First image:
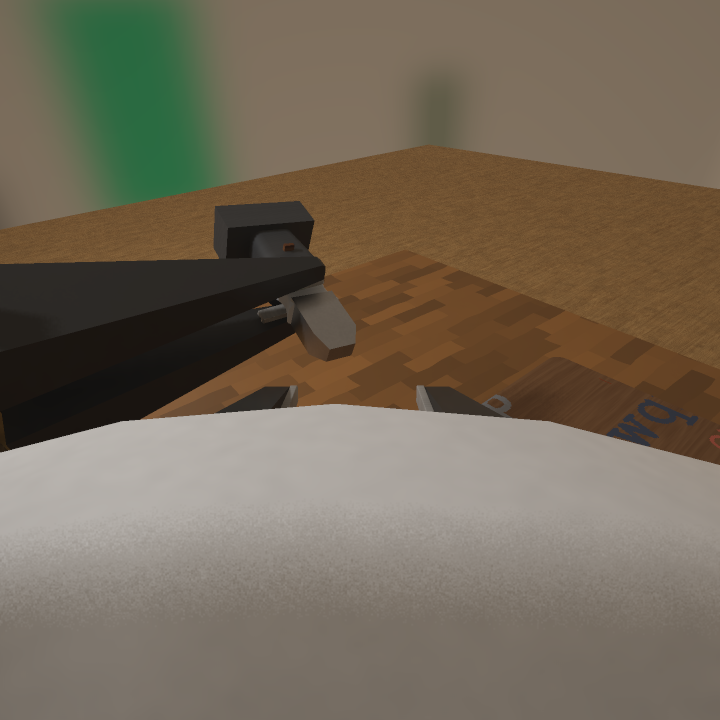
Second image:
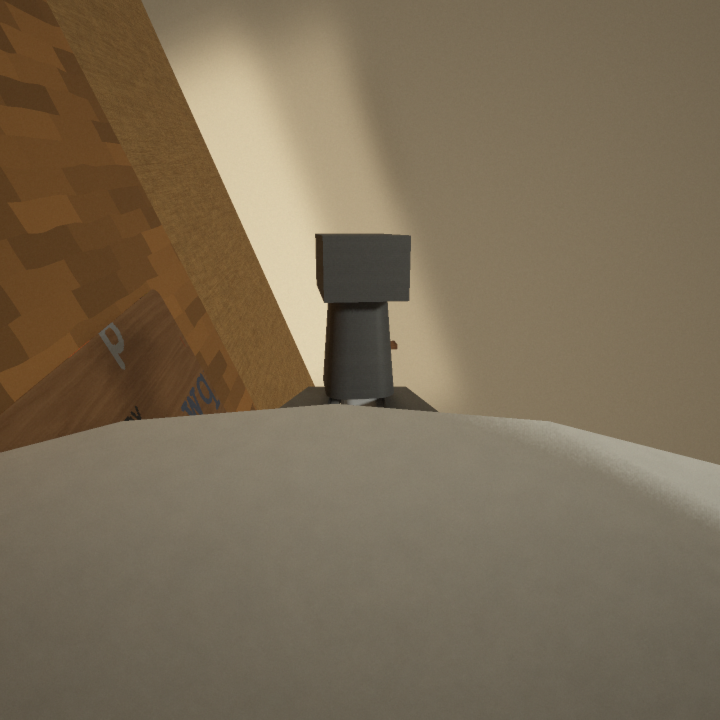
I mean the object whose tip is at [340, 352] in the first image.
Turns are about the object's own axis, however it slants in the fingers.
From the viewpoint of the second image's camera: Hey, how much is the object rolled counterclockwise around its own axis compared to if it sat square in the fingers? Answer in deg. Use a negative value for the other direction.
8
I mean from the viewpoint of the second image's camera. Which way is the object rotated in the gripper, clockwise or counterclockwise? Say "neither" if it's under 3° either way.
Counterclockwise
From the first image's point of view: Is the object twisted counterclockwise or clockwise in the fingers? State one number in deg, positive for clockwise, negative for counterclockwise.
8
